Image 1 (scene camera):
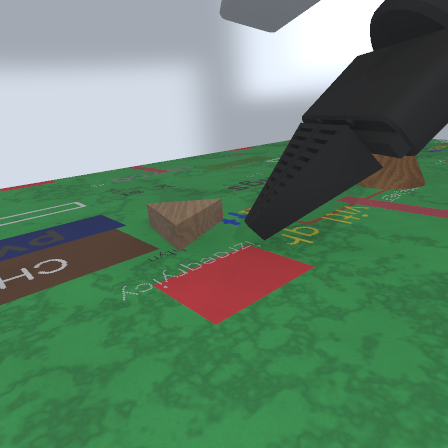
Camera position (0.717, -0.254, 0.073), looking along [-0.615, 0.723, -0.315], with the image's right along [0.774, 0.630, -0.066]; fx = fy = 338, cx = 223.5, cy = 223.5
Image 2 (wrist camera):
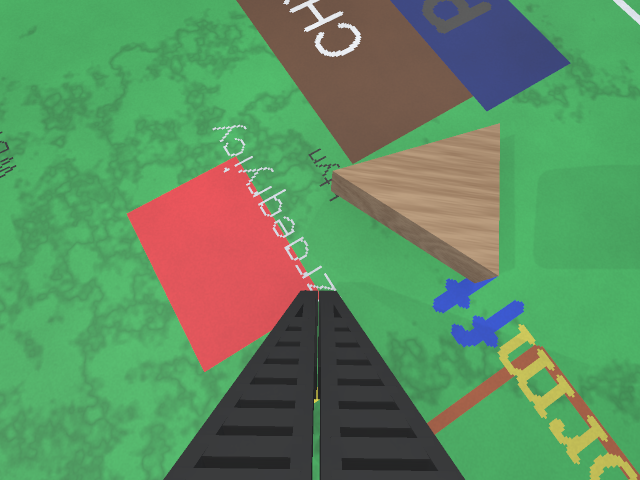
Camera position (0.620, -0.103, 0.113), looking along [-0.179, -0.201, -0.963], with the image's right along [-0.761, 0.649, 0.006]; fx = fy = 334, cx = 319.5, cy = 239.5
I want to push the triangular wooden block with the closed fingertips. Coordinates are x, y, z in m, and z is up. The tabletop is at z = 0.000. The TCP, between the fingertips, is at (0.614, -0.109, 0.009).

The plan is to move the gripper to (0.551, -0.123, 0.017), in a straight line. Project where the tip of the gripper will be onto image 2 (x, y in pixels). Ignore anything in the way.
(440, 141)

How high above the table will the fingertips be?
0.017 m

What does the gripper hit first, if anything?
The triangular wooden block

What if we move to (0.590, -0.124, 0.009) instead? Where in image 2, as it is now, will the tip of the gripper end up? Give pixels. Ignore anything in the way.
(343, 220)
